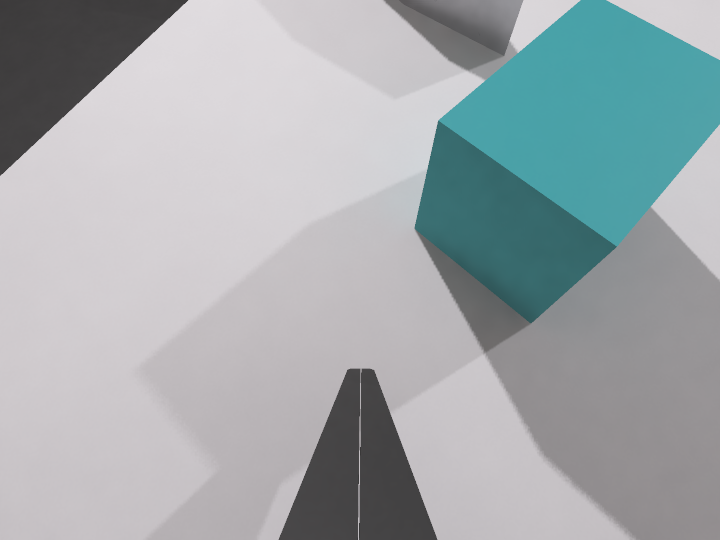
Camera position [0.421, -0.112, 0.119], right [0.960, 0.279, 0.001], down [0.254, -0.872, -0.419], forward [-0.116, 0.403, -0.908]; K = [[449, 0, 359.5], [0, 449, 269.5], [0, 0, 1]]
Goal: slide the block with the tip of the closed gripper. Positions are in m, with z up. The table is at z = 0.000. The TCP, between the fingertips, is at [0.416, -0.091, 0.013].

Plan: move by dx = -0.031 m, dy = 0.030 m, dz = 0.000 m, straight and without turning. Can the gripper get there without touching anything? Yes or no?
Yes

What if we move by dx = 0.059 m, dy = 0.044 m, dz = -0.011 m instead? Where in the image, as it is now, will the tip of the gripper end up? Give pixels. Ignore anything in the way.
[603, 290]

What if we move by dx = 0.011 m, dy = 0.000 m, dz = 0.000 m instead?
[405, 388]

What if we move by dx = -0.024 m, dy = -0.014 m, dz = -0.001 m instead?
[244, 405]
